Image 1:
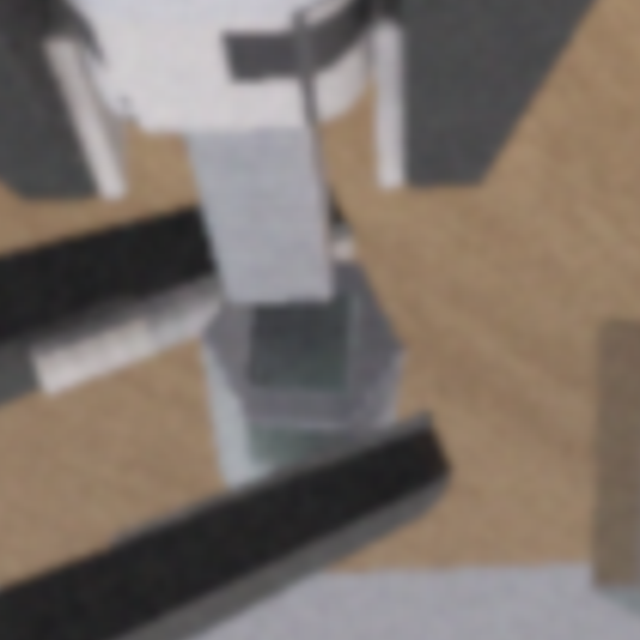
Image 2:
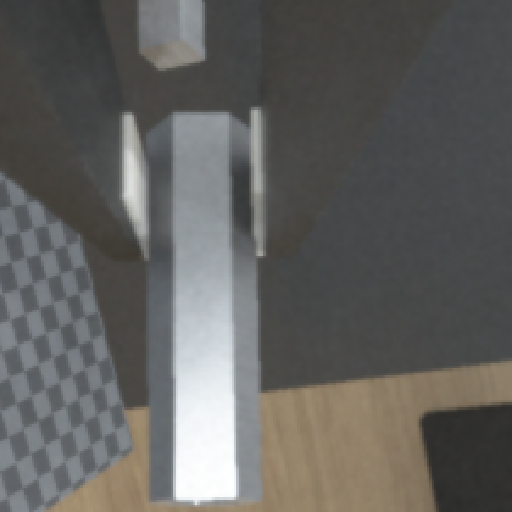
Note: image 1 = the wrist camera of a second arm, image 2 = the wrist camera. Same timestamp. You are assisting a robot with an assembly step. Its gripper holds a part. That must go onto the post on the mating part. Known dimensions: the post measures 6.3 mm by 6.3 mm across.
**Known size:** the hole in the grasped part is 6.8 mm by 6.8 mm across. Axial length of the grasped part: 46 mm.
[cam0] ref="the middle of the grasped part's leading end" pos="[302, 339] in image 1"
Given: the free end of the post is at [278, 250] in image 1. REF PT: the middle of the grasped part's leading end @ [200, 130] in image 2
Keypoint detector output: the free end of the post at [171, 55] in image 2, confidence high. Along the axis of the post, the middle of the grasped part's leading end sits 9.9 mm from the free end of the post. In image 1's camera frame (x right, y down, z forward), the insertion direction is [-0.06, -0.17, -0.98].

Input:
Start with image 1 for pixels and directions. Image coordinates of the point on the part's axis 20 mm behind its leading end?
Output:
[303, 408]
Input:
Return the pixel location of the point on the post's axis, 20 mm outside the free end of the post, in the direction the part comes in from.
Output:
[293, 330]
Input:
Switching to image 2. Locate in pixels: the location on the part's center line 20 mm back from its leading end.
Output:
[202, 289]
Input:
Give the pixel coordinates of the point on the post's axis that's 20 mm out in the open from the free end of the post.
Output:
[175, 212]
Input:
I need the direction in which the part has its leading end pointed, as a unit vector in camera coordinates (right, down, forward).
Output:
[-0.01, -0.99, 0.14]
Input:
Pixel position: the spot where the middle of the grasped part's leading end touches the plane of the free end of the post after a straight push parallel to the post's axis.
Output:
[198, 53]
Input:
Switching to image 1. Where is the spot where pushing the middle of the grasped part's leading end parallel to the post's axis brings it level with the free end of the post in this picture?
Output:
[296, 300]
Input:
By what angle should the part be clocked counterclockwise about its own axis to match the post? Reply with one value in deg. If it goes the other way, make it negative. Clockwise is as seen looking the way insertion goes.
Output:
-5
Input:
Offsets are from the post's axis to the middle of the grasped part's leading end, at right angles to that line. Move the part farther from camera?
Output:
Yes
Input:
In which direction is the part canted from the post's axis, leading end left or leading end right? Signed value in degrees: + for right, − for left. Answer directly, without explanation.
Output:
+2
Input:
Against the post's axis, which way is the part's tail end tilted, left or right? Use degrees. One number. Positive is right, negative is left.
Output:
-2
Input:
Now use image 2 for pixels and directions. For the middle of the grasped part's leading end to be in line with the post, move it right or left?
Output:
left
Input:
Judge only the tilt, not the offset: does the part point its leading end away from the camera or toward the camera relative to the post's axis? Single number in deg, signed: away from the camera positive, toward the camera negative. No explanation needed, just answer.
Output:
+2
